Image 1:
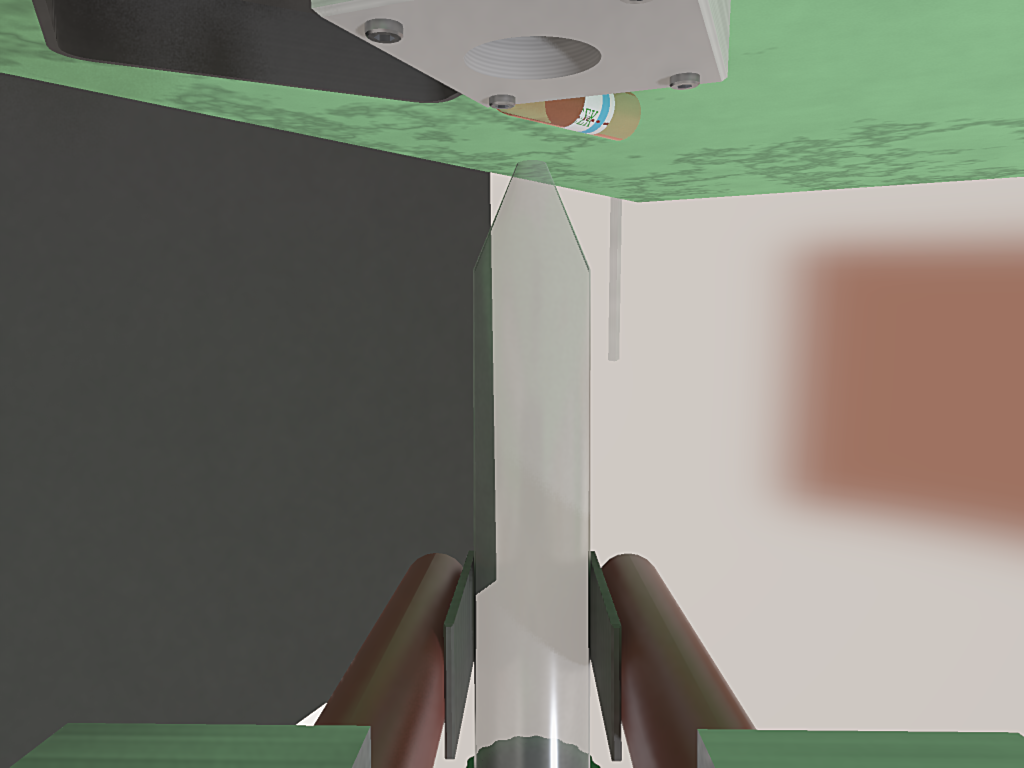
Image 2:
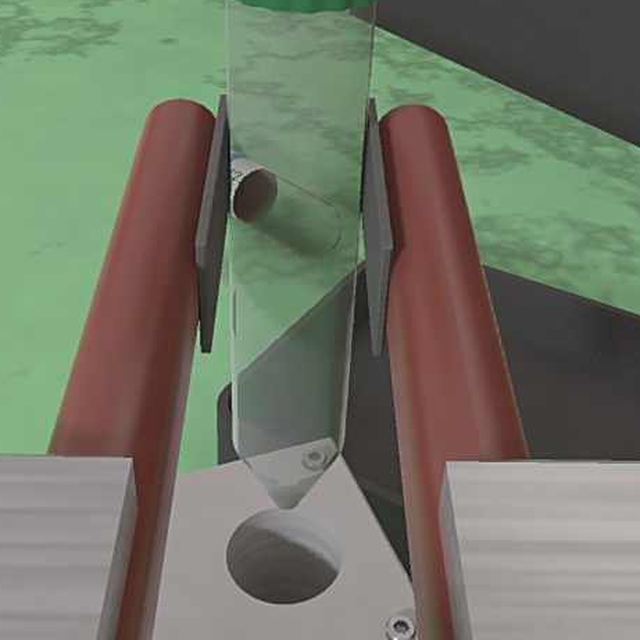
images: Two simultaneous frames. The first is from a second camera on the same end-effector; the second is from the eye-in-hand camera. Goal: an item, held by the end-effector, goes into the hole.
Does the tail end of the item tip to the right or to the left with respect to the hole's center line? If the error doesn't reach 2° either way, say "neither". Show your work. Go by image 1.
Tip at x=531, y=164
50 mm back along its center line: x=531, y=541
If it were straight, that would be at x=533, y=524
The difference has a component of 1.5 px to the left
At about 7.19 px/mm, that's 1.5 / 7.19 = 0.2 mm
Its tail end leans asin(0.2 / 50) = 0° that way
So: neither
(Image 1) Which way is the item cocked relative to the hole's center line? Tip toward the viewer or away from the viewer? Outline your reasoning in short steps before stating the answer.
If it were straight, the item would be seen about 81° from end-on
It's seen about 73° from end-on
Its tail end leans 81 - 73 = 8° toward the viewer, so its tip points away from the viewer
So: Away
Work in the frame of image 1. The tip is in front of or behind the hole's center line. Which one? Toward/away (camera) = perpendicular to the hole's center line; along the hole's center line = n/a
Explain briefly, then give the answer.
Image 1: tip at x=531, y=164, hole at x=532, y=60
Image 2: tip at x=286, y=498, hole at x=284, y=553
Let g be the gap along the axis, d the offset away from image 1's camera, and s the offset to the right in image 1
s ≈ -0.2 mm
In image 1 it looks 12.3 mm out along the axis: 0.96 g + 0.28 d = 12.3
In image 2 it looks 7.2 mm out along the axis: 0.67 g + 0.75 d = 7.2
Solving: g = 13.5 mm, d = -2.5 mm
So: In front
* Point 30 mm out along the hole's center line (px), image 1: x=533, y=289
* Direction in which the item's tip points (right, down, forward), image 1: [0.00, -1.00, -0.03]
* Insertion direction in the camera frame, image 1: [-0.01, -0.99, -0.17]
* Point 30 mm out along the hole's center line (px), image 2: x=287, y=396
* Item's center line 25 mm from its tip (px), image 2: x=290, y=375
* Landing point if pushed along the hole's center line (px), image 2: x=285, y=566
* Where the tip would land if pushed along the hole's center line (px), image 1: x=530, y=54
